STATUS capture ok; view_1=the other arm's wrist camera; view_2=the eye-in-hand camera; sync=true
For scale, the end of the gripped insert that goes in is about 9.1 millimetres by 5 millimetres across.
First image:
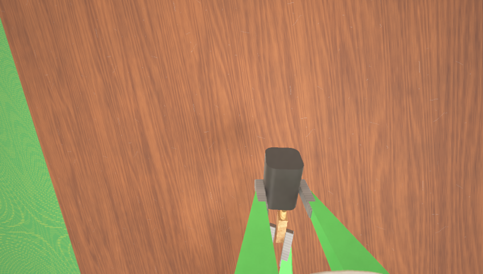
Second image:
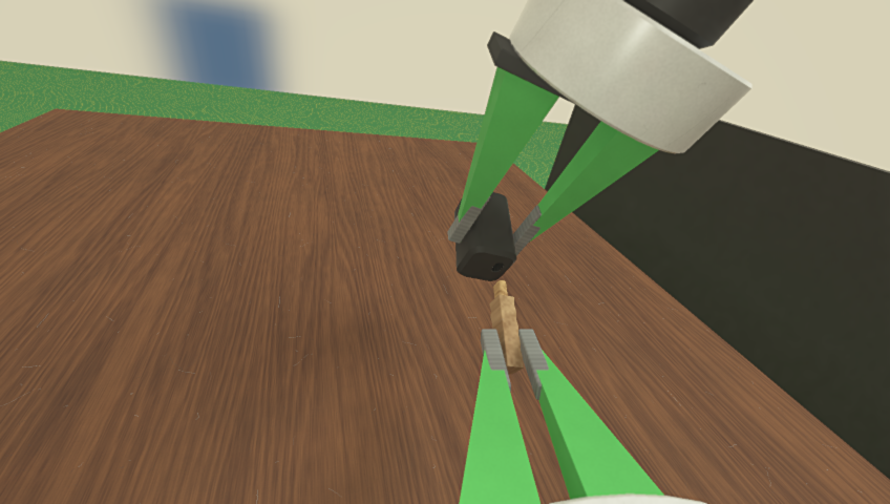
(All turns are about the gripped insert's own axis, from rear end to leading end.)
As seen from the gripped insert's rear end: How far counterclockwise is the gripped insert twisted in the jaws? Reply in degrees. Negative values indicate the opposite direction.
-19.0

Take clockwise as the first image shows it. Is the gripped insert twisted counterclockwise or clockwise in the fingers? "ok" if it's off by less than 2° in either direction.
Counterclockwise

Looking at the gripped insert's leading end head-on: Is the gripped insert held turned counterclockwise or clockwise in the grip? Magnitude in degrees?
Counterclockwise, 19.0°

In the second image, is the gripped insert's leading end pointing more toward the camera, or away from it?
Away

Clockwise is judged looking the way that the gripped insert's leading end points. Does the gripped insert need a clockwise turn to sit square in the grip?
No
